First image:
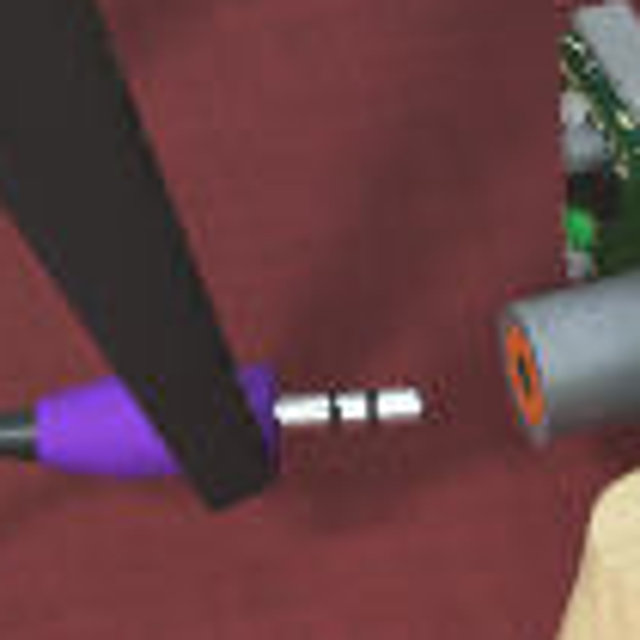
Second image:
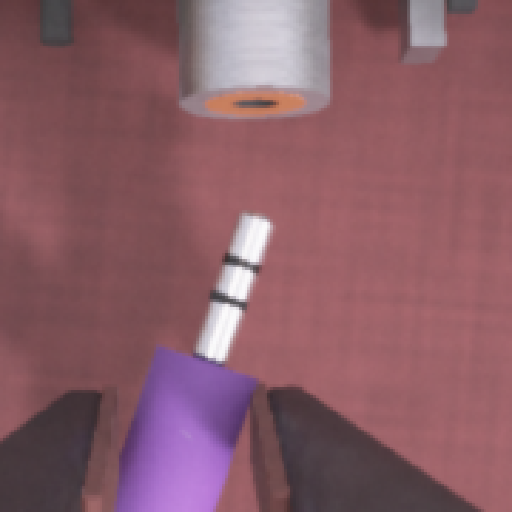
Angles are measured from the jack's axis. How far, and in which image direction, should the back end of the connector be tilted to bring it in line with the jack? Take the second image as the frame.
20° to the right
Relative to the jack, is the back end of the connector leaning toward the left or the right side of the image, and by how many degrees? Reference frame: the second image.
Toward the left side, 20 degrees
